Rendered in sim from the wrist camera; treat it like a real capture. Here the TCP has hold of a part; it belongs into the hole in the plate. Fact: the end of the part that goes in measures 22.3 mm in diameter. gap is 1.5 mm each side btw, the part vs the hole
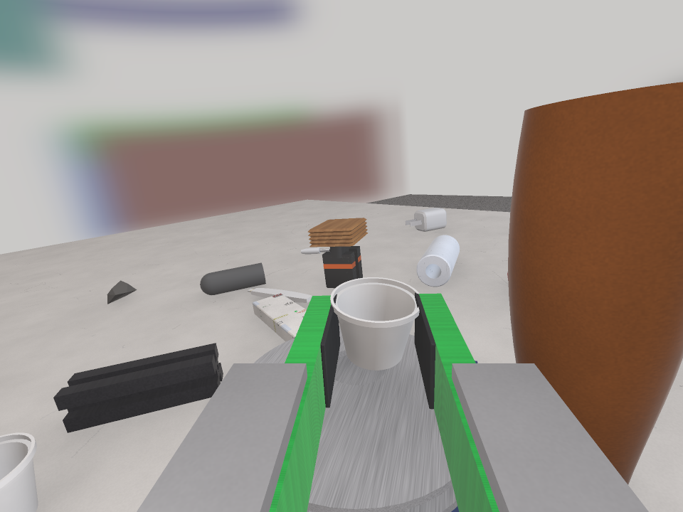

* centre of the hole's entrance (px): [356, 365]
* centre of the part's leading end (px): [374, 351]
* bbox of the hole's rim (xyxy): [326, 348, 386, 385]
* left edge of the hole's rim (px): [326, 365]
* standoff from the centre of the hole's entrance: 10.2 mm
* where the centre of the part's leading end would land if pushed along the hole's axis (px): [374, 372]
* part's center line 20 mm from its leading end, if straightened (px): [373, 305]
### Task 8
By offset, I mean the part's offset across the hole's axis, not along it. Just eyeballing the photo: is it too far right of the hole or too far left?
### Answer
It's too far right.
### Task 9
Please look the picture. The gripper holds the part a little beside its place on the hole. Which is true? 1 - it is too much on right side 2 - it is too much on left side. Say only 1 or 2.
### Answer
1
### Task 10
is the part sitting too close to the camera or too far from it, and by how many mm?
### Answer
too close to the camera, 5.0 mm
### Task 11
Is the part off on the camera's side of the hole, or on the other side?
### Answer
the camera's side
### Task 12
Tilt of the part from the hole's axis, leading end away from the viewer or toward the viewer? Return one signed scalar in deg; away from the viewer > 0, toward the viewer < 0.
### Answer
+5
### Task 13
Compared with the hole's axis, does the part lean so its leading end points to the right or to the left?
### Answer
left
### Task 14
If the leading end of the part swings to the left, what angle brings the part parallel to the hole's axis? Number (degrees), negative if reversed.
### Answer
-2
